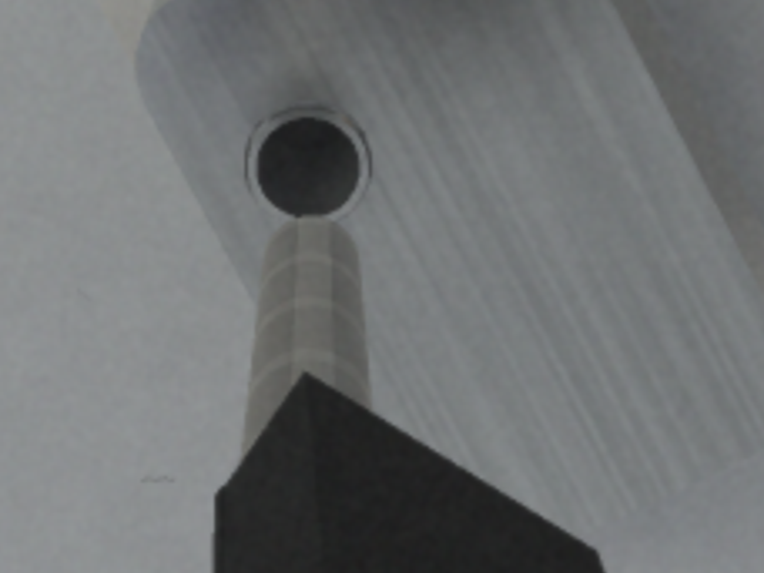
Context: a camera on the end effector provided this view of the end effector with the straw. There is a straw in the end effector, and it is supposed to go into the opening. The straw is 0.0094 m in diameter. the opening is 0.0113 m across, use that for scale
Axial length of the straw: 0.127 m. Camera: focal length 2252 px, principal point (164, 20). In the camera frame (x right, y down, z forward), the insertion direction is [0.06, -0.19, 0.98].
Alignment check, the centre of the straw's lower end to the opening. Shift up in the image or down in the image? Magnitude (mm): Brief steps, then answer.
Tip at (311, 263), opening at (307, 168)
Gap along the axis ≈ 27.8 mm
Pushed straight in, it lands at (309, 187)
Its miss has a component of 19.5 px down in the image
Scale that way ≈ 8.96 px/mm
Offset = 19.5 / 8.96 = 2.2 mm
So: up, 2.2 mm
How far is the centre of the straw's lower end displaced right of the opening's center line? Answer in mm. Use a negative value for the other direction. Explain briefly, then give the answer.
Tip at (311, 263), opening at (307, 168)
Gap along the axis ≈ 27.8 mm
Pushed straight in, it lands at (309, 187)
Its miss has a component of 2.0 px right
Scale that way ≈ 9.27 px/mm
Offset = 2.0 / 9.27 = 0.2 mm
So: 0.2
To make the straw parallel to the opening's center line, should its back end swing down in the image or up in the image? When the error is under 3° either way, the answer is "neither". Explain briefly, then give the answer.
Tip at (311, 263)
30 mm back along its center line: (310, 342)
If it were straight, that would be at (313, 370)
The difference has a component of 28.2 px up in the image
At about 11.49 px/mm, that's 28.2 / 11.49 = 2.5 mm
Its back end leans asin(2.5 / 30) = 5° that way, so its tip points down in the image
So: down
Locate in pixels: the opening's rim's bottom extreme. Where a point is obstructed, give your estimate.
(307, 218)
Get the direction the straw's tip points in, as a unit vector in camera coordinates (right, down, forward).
[0.07, -0.11, 0.99]
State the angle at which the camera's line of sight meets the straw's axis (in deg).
12°
